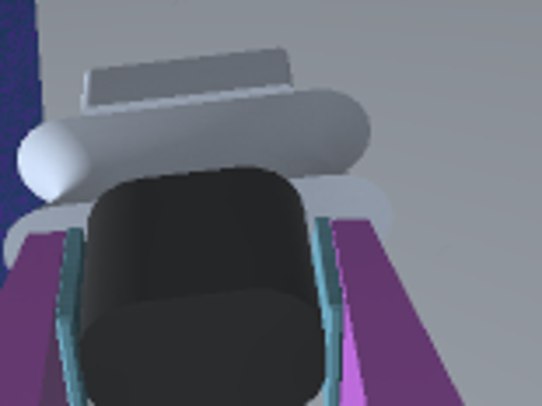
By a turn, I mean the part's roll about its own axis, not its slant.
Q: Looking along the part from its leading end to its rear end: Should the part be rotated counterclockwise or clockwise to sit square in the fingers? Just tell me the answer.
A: counterclockwise
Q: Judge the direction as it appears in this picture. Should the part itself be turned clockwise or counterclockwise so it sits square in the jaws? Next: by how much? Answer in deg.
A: clockwise, 4.5°
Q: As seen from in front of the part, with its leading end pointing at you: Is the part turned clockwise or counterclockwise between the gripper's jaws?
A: clockwise
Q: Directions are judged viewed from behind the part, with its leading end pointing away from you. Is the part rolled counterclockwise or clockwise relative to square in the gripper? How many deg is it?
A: counterclockwise, 4.5°
